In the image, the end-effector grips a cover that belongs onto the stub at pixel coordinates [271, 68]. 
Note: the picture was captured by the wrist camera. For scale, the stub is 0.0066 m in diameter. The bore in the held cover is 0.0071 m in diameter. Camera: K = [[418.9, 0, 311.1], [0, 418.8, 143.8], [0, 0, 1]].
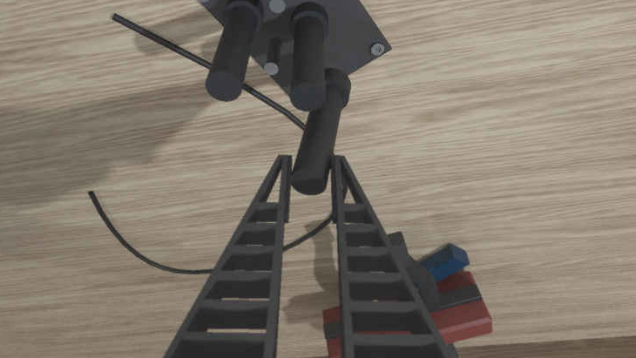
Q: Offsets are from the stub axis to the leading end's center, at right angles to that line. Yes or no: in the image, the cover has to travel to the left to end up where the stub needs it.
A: Yes

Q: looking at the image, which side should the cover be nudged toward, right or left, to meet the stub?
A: left

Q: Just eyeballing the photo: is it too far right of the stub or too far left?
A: It's too far right.

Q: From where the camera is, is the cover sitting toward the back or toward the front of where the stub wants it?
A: back

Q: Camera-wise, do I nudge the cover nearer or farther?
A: nearer

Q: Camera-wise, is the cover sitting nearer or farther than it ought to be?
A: farther

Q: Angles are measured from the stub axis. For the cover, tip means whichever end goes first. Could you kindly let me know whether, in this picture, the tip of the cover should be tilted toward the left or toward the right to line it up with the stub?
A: The tip should be tilted toward the left.

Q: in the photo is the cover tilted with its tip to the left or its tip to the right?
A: right

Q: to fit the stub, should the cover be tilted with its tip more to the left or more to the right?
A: left
